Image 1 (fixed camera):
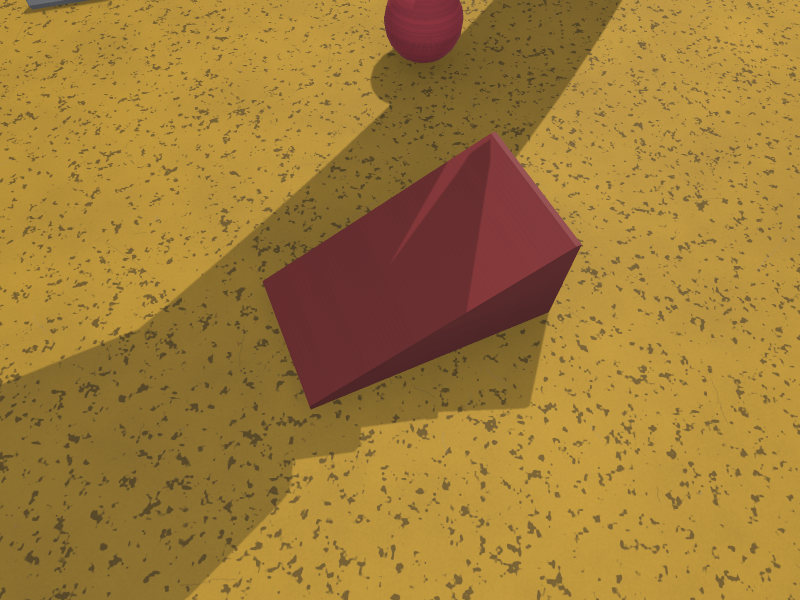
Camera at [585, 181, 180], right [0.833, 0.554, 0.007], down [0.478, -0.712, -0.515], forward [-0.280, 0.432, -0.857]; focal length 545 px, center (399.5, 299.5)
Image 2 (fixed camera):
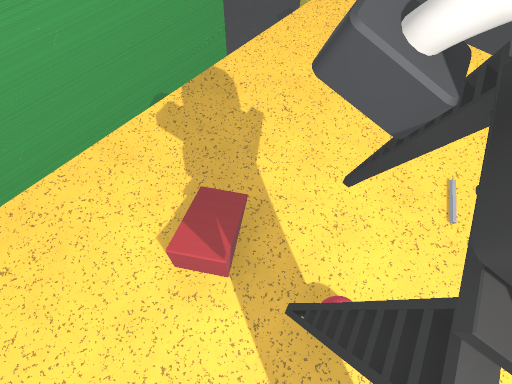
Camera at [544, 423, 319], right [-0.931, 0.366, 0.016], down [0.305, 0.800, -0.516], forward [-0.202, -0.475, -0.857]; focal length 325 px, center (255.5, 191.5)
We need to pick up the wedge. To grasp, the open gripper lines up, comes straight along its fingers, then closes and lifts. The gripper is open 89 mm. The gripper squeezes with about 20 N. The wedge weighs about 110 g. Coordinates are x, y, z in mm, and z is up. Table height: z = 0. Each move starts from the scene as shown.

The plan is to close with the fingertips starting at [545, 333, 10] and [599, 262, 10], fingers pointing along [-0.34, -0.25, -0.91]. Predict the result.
It slips out as the fingers close.

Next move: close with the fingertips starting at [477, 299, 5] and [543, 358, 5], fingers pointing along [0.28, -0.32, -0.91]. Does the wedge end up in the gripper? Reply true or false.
false
